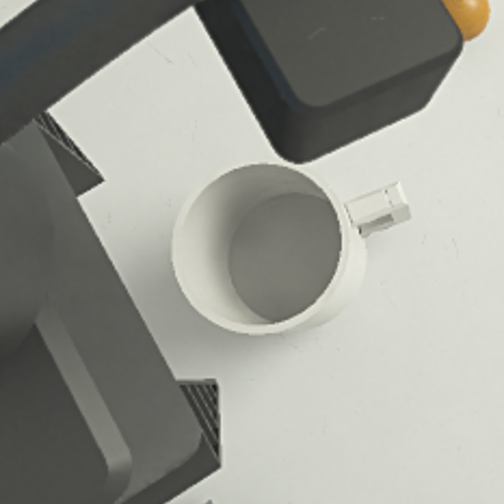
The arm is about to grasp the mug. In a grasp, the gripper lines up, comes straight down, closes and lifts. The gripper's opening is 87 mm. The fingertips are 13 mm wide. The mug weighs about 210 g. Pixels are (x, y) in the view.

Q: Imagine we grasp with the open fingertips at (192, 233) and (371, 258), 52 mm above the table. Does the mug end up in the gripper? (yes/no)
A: yes
